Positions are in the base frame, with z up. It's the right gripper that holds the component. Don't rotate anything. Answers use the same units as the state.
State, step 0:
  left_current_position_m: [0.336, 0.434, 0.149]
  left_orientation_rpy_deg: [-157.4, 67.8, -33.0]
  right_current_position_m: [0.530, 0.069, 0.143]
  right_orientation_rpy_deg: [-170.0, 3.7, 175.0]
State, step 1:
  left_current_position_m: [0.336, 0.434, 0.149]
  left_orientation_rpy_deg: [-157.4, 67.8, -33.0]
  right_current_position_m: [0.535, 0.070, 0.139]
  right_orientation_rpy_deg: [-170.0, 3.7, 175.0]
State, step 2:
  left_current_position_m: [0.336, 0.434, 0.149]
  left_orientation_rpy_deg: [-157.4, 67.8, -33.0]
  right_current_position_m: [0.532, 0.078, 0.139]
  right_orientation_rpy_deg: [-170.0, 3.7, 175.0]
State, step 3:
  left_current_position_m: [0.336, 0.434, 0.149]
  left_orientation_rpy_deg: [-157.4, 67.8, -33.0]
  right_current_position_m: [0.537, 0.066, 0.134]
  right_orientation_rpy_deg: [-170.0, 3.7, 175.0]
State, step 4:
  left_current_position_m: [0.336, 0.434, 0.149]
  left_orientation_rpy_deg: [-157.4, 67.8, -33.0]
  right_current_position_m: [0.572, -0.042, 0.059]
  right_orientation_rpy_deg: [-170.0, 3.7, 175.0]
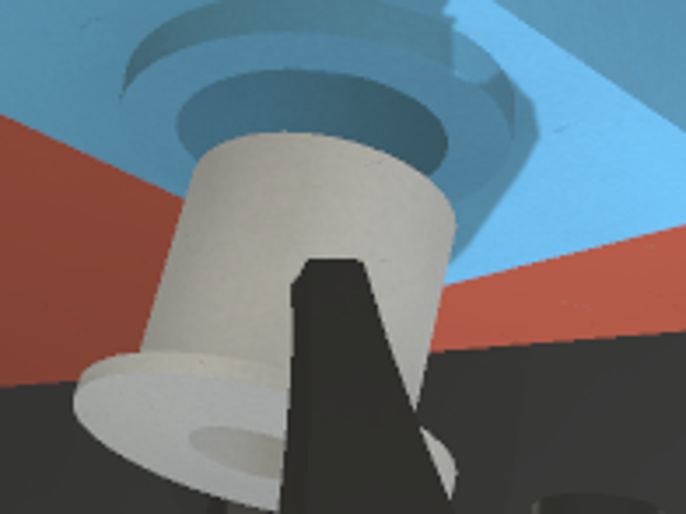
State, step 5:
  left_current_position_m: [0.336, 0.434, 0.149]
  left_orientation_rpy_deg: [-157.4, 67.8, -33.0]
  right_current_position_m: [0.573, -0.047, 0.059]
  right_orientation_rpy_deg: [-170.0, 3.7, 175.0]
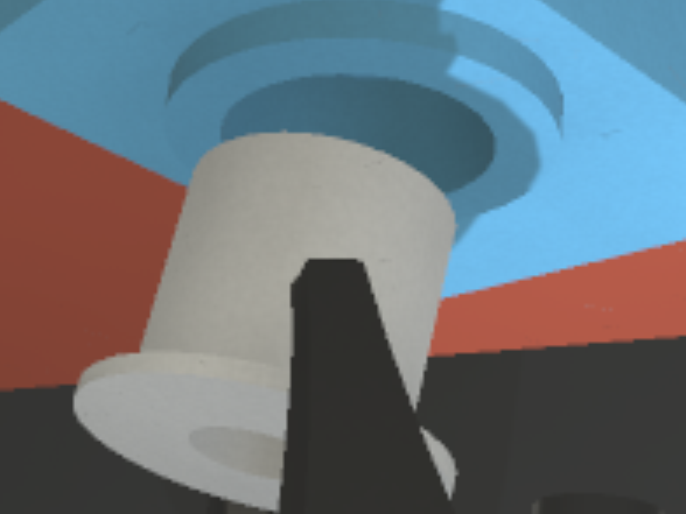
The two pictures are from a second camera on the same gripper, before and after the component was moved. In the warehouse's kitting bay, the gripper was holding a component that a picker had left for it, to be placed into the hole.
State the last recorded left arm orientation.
[-157.4, 67.8, -33.0]

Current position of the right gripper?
[0.573, -0.047, 0.059]

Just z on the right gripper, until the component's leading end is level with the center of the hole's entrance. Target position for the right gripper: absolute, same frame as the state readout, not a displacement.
[0.573, -0.047, 0.051]

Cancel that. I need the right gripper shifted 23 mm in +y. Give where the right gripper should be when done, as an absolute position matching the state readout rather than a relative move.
[0.573, -0.024, 0.059]
